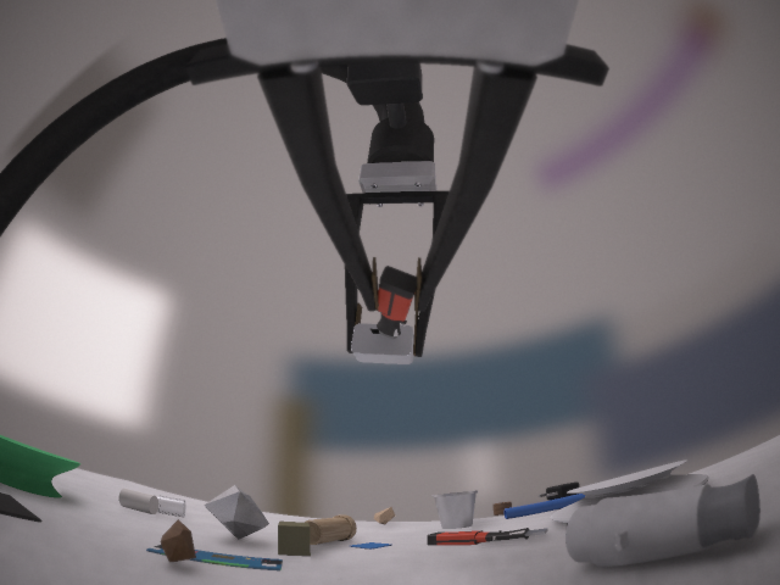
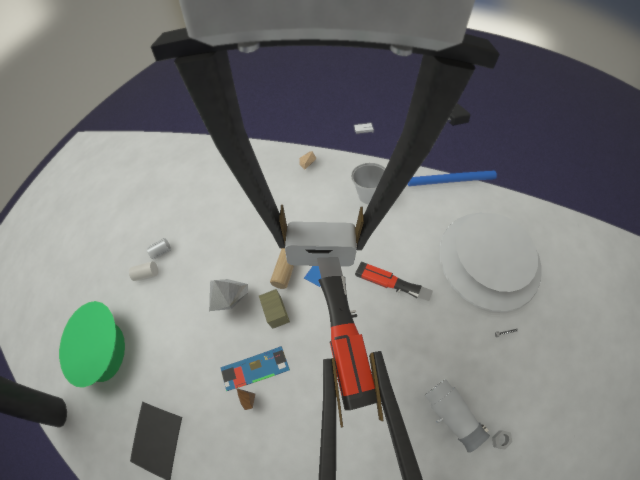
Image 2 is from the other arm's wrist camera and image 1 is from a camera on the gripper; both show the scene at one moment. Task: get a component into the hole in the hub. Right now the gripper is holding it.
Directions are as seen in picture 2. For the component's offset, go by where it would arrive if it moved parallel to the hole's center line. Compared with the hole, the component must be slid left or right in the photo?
Left

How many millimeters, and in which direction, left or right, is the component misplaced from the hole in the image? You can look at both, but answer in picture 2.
4.6 mm, right

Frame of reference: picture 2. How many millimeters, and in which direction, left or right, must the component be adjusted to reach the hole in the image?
4.6 mm, left

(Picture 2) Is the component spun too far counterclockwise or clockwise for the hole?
Clockwise

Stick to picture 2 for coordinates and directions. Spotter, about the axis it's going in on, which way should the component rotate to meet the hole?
Counterclockwise

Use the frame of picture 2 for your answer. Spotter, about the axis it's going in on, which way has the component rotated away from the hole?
Clockwise

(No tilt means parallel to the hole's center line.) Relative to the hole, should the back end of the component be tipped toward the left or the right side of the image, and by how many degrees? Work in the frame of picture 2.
Toward the left side, 13 degrees

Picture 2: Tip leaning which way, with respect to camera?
Toward the camera.

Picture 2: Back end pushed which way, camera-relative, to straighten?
Toward the camera.

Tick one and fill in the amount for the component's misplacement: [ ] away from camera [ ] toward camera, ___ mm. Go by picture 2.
Away from camera, 3.4 mm

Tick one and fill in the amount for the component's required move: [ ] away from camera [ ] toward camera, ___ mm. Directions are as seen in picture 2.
Toward camera, 3.4 mm

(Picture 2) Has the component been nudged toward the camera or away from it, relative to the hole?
Away from it
